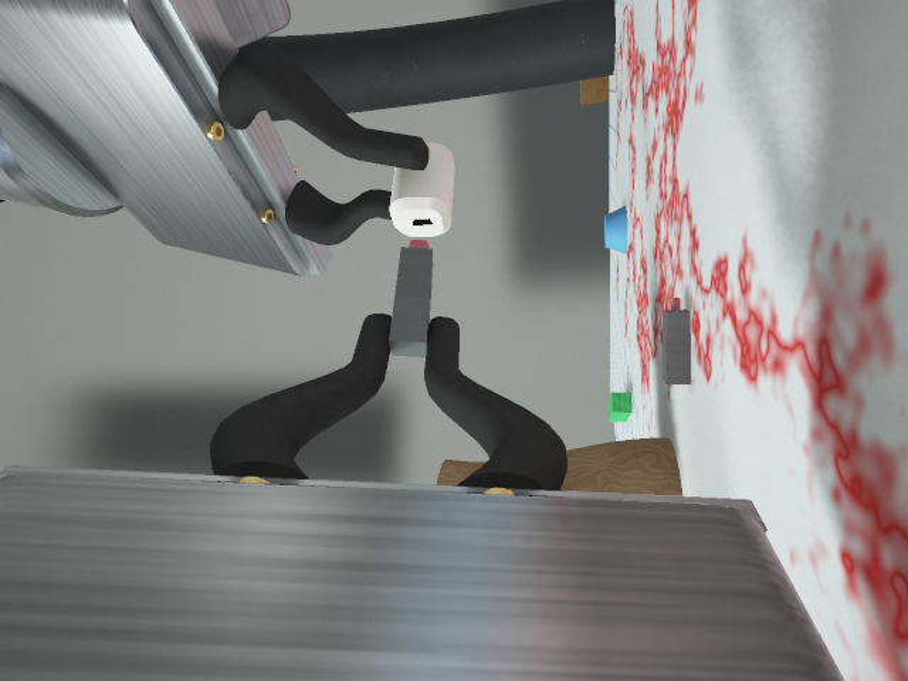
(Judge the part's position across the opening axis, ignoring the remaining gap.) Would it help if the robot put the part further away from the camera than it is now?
Yes
